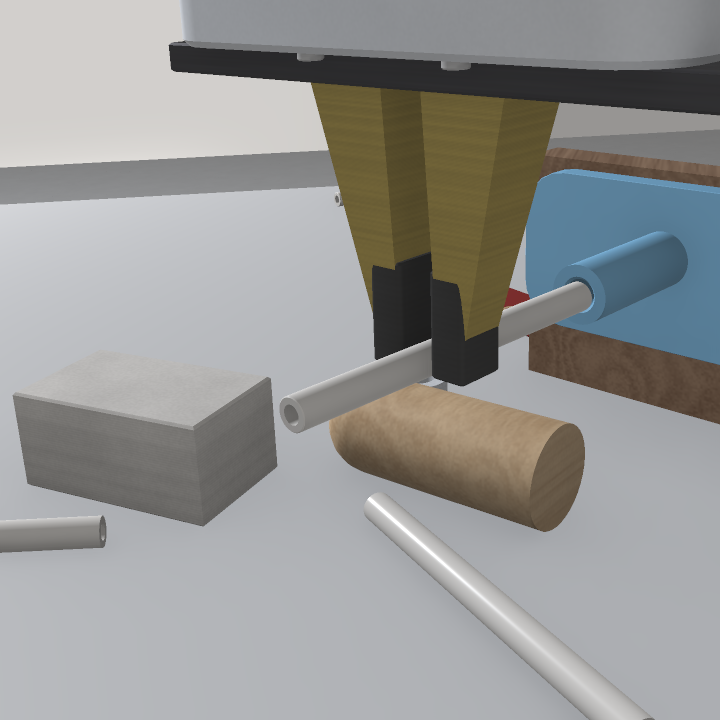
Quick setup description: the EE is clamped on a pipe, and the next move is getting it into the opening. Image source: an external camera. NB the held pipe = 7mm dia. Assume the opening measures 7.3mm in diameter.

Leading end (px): (579, 296)
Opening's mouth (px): (578, 294)
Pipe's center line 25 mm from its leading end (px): (510, 324)
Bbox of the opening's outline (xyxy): [565, 279, 592, 310]
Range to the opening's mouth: 25.5 cm
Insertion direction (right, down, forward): [0.70, -0.28, 0.66]
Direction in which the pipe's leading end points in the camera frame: [0.71, -0.28, 0.64]
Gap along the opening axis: 2 mm
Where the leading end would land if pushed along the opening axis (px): (583, 294)
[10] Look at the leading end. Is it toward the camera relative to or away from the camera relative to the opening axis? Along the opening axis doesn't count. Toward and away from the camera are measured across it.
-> Toward
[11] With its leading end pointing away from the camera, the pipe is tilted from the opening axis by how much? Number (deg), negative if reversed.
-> -1
